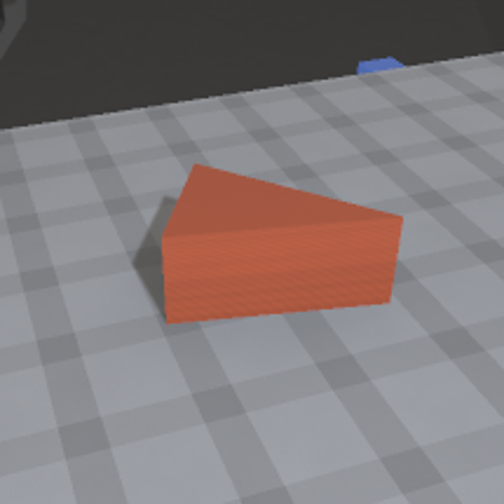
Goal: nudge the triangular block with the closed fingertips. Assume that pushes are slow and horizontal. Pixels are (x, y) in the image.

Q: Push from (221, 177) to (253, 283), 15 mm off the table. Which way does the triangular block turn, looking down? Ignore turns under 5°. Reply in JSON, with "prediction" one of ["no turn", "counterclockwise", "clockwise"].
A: {"prediction": "counterclockwise"}
